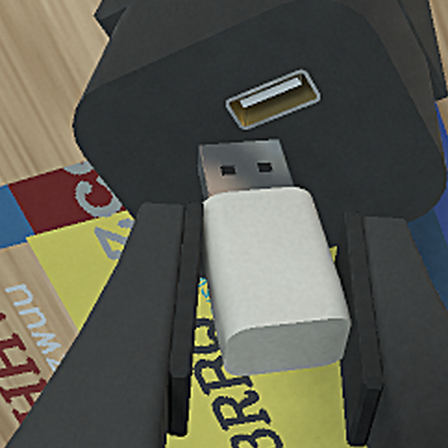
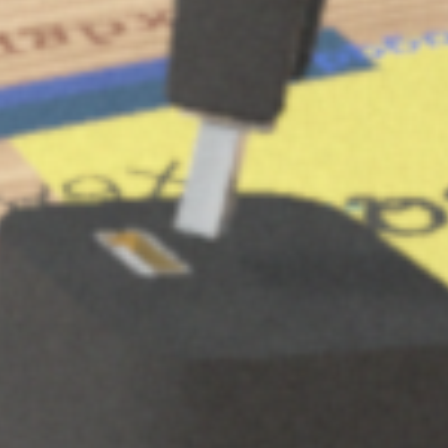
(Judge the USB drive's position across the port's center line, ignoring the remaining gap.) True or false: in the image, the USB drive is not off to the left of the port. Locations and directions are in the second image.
True
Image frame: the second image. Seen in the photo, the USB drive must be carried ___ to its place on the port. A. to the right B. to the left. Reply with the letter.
B
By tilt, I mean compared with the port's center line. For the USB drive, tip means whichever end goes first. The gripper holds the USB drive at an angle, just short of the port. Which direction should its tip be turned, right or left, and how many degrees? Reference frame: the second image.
Right, 8 degrees
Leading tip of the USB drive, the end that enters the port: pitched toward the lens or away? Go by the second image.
Toward the lens
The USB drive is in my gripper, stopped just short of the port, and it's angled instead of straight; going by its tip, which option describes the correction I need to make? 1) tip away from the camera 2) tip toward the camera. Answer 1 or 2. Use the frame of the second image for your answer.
1
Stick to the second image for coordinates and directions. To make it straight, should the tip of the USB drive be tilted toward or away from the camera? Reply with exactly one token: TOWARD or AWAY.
AWAY
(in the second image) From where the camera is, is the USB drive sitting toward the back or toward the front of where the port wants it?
front
